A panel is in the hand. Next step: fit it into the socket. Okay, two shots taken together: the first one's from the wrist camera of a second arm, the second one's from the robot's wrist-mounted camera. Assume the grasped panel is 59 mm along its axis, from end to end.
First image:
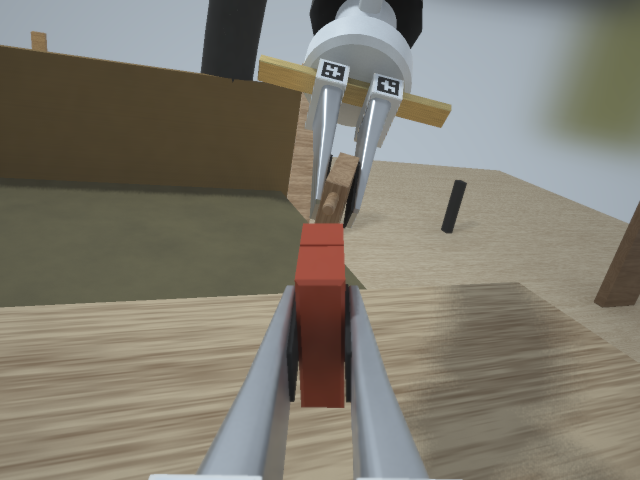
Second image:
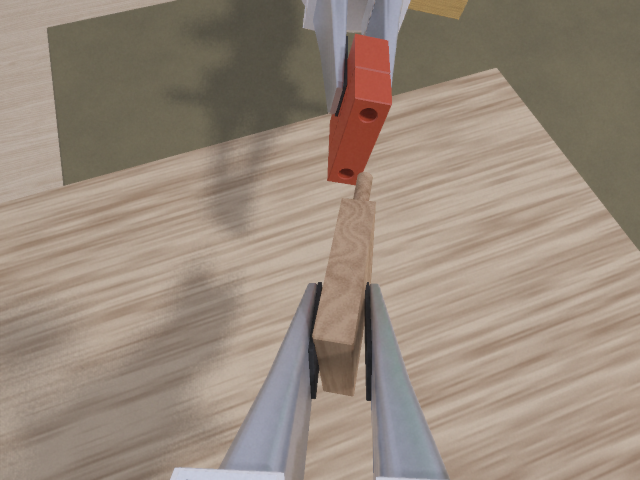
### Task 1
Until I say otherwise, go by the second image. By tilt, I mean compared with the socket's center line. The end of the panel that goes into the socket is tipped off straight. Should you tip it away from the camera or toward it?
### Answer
toward

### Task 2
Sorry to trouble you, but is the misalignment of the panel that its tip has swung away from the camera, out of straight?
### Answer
Yes

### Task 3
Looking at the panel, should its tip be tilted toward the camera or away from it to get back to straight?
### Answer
toward

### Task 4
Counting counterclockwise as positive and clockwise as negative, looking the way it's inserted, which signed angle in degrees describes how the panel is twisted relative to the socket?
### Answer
15°

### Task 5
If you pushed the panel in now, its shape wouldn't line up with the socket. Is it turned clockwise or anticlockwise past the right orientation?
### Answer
It's turned anticlockwise past it.

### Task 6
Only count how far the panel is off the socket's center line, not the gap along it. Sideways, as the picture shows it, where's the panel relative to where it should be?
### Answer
Too far right

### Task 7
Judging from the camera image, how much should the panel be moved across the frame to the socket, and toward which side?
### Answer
2.9 mm toward the left

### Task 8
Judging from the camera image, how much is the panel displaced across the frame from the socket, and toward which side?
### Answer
2.9 mm toward the right

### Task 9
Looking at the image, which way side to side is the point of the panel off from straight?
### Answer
Right

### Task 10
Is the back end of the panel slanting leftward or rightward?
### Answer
It slants leftward.

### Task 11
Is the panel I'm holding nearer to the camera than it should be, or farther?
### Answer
It's farther than it should be.

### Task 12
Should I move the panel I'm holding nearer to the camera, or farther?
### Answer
I should move it nearer.

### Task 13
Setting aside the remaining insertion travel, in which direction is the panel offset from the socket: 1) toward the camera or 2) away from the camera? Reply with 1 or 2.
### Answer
2
